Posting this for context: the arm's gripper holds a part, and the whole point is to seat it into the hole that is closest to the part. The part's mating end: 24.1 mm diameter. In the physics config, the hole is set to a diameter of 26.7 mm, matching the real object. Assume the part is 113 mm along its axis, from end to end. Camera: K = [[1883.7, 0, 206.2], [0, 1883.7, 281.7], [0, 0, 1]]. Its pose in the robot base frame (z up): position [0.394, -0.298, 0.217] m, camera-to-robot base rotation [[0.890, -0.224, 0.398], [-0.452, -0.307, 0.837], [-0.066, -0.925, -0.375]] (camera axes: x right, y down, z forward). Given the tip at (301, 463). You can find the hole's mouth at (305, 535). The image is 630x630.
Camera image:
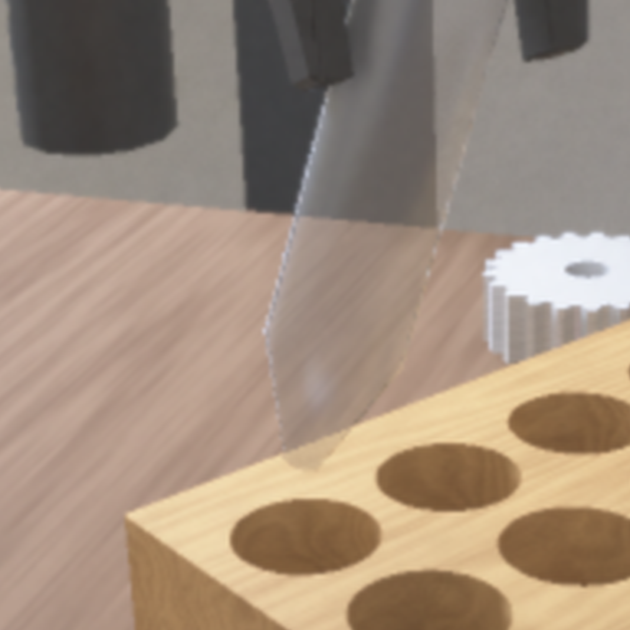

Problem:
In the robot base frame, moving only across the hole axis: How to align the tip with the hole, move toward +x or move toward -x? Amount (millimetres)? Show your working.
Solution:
Move to the right ≈ 0.0 mm, along [0.88, -0.47, 0.00]
Move further from the camera ≈ -1.1 mm, along [0.47, 0.88, 0.00]
x: 0.0 × 0.88 + -1.1 × 0.47 = -0.5 mm
Answer: 0.5 mm -x
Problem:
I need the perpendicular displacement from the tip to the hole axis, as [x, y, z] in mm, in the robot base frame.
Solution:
[-0.5, -1.0, 0.0]
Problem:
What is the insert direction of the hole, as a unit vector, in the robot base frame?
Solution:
[0.00, 0.00, -1.00]
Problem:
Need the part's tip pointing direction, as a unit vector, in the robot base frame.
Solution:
[-0.30, 0.06, -0.95]
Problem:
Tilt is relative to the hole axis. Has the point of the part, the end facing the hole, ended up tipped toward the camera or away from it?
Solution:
Toward the camera
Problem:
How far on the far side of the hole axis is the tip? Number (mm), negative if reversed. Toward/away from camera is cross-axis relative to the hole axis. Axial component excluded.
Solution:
1.1
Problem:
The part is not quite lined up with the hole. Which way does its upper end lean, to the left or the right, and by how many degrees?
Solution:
To the right, 17°
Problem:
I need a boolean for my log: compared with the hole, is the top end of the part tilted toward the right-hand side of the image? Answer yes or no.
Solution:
yes
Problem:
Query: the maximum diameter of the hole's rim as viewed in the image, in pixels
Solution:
153
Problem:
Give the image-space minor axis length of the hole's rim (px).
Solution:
77
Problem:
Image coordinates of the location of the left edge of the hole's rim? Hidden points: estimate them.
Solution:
(229, 539)
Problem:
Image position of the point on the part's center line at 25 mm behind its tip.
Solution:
(338, 329)
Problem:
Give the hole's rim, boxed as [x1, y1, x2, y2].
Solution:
[229, 498, 382, 575]
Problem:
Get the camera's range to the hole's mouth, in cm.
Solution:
33.1 cm
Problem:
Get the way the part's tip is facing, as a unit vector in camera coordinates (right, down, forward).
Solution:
[-0.23, 0.93, 0.29]
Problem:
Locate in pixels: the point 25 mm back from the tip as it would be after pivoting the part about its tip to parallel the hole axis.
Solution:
(294, 330)
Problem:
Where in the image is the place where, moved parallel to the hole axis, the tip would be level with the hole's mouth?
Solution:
(305, 532)
